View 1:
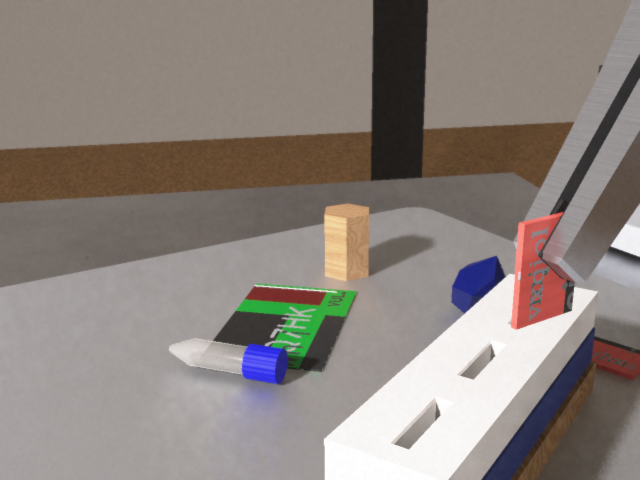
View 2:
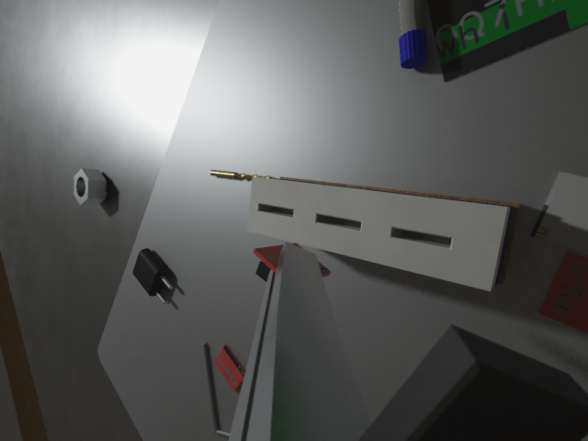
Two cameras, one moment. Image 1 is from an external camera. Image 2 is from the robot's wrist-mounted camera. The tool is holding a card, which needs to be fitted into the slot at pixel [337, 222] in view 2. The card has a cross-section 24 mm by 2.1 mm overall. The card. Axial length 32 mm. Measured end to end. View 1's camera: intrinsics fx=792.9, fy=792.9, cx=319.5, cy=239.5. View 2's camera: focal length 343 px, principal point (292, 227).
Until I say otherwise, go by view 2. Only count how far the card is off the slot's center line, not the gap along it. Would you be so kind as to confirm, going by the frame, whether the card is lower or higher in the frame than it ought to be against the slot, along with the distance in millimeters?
Lower, 16.6 mm
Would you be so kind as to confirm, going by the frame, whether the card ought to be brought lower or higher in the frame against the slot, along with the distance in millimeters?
Higher, 16.6 mm
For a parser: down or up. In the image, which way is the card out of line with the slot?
down
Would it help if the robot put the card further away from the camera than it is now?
No
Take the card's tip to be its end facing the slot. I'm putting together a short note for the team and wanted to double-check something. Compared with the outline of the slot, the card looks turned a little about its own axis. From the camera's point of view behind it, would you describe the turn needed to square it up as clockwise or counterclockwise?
Counterclockwise
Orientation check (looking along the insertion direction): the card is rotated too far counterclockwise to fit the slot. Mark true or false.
False
